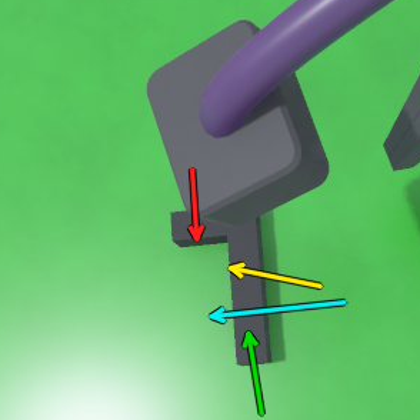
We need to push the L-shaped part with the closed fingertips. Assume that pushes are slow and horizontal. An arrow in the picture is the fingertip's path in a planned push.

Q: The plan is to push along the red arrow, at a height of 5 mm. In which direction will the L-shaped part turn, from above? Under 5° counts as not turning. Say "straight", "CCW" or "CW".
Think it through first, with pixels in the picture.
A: The push goes from (192, 169) to (196, 238).
In the picture, it goes mostly down.
The center of mass is at (236, 270).
The push's line passes left of the center of mass.
Pushing down, left of the center of mass, turns it counterclockwise.
Answer: CCW
